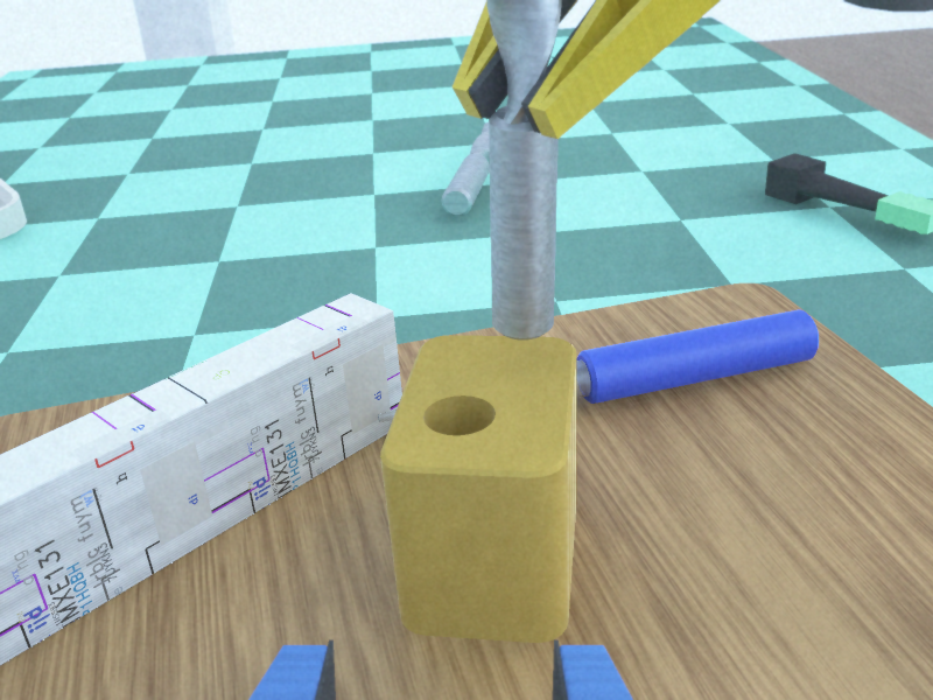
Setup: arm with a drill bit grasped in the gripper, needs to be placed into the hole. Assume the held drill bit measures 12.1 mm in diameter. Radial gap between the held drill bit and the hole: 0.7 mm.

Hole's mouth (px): (459, 414)
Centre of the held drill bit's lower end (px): (522, 327)
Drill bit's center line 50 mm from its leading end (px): (523, 74)
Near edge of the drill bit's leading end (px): (524, 340)
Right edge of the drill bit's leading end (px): (547, 326)
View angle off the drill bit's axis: 59 deg
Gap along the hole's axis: 0.0084 m
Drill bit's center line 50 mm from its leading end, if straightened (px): (514, 69)
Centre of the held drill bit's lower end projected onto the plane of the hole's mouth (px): (524, 364)
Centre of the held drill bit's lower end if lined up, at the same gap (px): (456, 376)
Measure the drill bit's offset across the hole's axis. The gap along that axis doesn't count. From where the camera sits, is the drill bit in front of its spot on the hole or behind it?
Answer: behind
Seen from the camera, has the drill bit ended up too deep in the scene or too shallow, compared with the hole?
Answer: Too deep
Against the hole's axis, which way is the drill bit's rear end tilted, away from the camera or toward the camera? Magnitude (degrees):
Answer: Toward, 3 deg
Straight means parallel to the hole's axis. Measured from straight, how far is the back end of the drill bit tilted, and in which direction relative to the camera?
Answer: 3°, toward the camera
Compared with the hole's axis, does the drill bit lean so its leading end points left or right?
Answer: Left
